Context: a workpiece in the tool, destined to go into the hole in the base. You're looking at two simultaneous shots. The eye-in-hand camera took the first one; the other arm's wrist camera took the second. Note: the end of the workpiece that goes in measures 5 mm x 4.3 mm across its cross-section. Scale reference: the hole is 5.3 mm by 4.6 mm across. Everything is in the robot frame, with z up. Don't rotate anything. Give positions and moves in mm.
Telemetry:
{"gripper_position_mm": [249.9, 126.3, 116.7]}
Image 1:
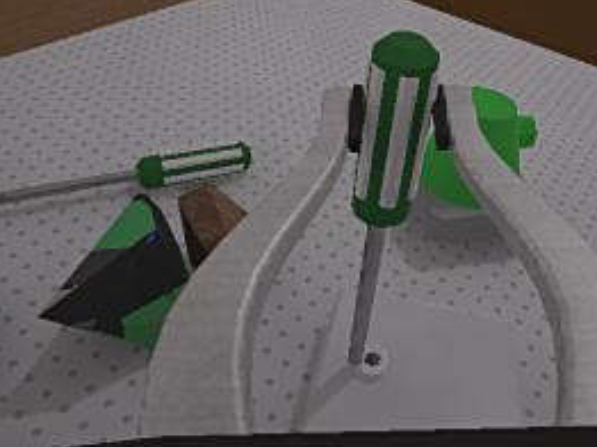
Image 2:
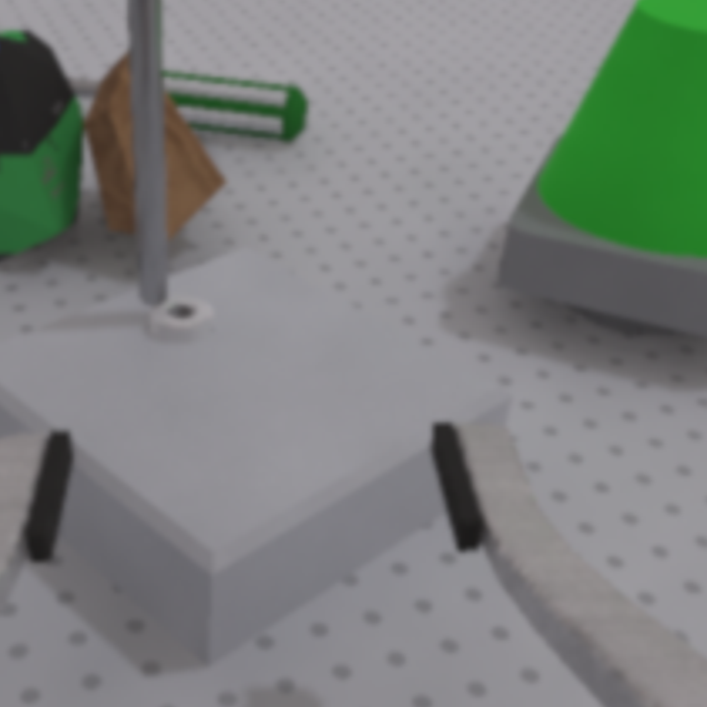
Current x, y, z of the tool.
[249.9, 126.3, 116.7]
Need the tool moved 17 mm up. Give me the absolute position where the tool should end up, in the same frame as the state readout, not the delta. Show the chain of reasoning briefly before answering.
Now at [249.9, 126.3, 116.7]
Move by [0.0, 0.0, 17.0]
x: 249.9 + 0.0 = 249.9
y: 126.3 + 0.0 = 126.3
z: 116.7 + 17.0 = 133.7
Answer: [249.9, 126.3, 133.7]
